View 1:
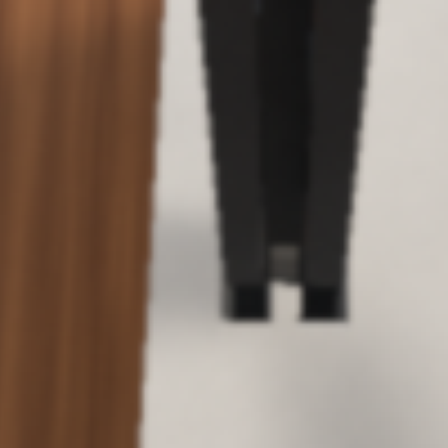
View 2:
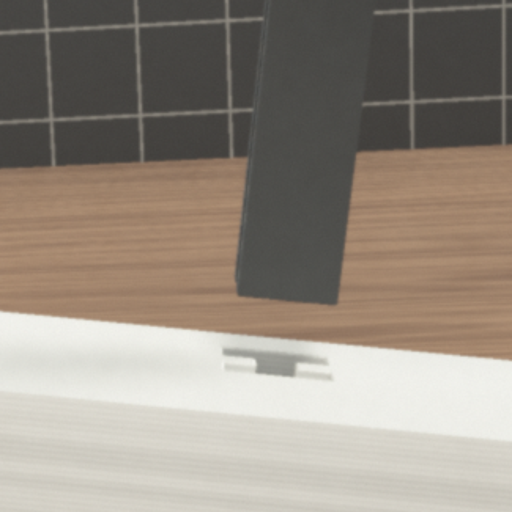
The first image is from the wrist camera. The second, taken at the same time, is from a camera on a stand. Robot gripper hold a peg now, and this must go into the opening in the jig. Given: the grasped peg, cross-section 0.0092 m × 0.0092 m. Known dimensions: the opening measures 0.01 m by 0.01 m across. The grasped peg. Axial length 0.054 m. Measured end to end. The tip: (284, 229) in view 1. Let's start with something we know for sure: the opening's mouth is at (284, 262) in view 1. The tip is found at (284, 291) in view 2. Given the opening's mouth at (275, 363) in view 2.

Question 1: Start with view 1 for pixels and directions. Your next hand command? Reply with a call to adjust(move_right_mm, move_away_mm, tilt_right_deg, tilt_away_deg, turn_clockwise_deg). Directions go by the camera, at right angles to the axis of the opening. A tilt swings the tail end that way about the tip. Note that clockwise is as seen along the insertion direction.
adjust(0.1, 0.0, 0, 0, 0)
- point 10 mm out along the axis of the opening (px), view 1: (285, 213)
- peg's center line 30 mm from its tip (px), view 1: (285, 35)
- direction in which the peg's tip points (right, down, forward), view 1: [0.03, 0.50, 0.86]
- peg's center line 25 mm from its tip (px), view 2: (316, 24)
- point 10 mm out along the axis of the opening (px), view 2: (288, 260)
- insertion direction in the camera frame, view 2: [-0.08, 0.96, 0.25]
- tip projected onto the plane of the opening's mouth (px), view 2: (275, 363)
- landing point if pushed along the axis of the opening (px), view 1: (284, 262)
